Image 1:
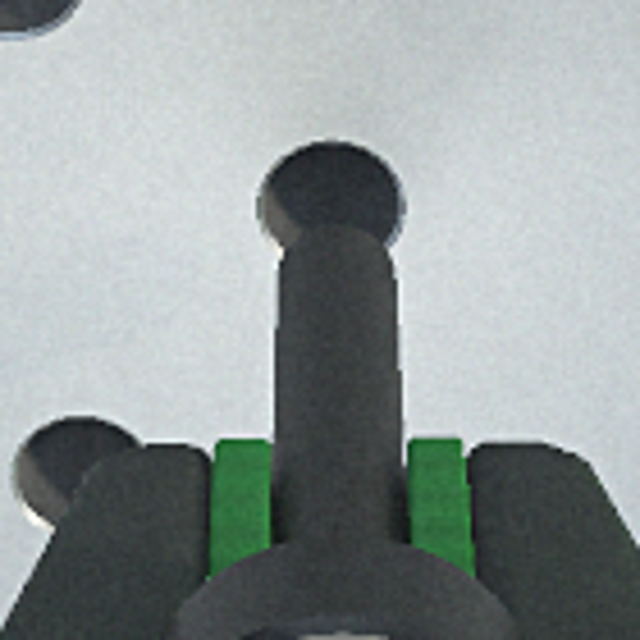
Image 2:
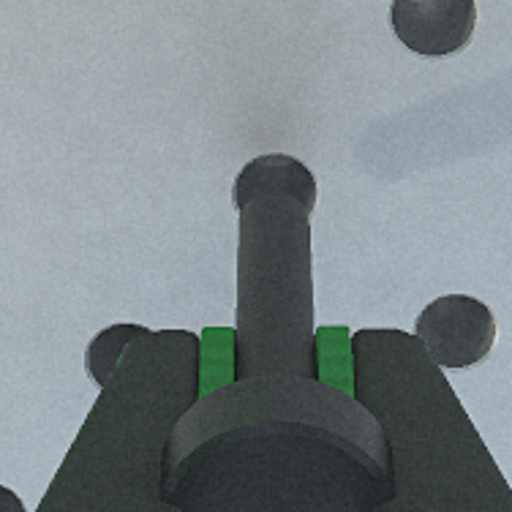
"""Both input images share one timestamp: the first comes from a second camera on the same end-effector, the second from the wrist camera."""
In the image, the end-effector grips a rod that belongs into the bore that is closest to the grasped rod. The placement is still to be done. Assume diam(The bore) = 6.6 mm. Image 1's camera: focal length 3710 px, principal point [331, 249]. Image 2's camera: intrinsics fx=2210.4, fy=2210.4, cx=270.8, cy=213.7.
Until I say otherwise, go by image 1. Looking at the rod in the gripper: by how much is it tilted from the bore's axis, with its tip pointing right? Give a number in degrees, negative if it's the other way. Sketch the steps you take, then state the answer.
Tip at [336, 274]
30 mm back along its center line: [340, 593]
If it were straight, that would be at [341, 618]
The difference has a component of 0.1 px left
At about 25.66 px/mm, that's 0.1 / 25.66 = 0.0 mm
Its back end leans asin(0.0 / 30) = 0° that way
Answer: 0
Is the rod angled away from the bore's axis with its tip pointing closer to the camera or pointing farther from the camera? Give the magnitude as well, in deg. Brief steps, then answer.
If it were straight, the rod would be seen about 27° from end-on
It's seen about 24° from end-on
Its back end leans 27 - 24 = 3° closer to the camera, so its tip points farther from the camera
Answer: Farther, 3°
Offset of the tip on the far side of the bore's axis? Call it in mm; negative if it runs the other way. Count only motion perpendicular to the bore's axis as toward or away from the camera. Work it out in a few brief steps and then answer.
Image 1: tip at [336, 274], bore at [331, 208]
Image 2: tip at [273, 221], bore at [276, 194]
Let g be the gap along the axis, d the offset away from image 1's camera, and s the offset to the right in image 1
s ≈ 0.2 mm
In image 1 it looks 3.1 mm out along the axis: 0.43 g + 0.9 d = 3.1
In image 2 it looks 2.1 mm out along the axis: 0.36 g - 0.93 d = 2.1
Solving: g = 6.6 mm, d = 0.3 mm
Answer: 0.3
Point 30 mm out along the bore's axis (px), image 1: [334, 528]
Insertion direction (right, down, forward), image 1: [-0.01, -0.44, 0.90]
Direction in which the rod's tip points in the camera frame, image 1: [0.00, -0.41, 0.91]
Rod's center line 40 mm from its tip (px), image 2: [277, 490]
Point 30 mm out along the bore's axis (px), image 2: [278, 356]
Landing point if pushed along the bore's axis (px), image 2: [273, 191]
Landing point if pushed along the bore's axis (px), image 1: [335, 214]
